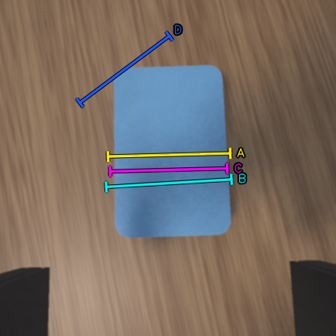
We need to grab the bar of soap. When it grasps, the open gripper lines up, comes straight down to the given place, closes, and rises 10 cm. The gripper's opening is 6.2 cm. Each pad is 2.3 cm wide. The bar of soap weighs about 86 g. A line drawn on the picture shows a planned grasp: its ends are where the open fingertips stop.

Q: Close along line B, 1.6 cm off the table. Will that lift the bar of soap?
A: Yes.
